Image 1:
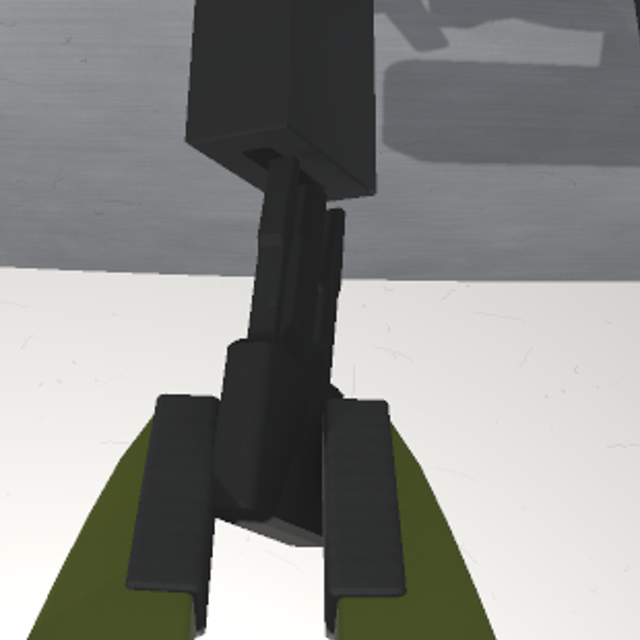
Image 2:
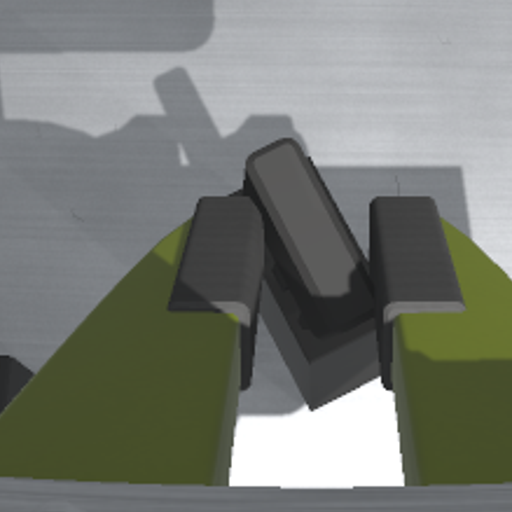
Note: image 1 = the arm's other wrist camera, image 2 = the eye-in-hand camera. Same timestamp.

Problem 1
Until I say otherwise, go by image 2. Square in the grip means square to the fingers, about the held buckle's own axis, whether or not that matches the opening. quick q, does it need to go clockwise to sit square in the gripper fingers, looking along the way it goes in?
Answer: yes
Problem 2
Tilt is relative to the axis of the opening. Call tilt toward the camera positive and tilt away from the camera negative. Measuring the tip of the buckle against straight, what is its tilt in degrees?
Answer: -10°
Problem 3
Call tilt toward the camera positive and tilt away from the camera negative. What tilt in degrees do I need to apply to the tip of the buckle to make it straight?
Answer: +10°
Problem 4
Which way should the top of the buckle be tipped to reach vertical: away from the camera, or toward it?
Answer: away
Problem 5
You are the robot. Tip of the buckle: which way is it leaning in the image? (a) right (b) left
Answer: b
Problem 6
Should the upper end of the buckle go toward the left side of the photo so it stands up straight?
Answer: Yes
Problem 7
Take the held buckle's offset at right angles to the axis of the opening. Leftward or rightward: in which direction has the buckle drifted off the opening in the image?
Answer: Leftward
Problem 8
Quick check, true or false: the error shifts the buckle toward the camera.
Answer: True
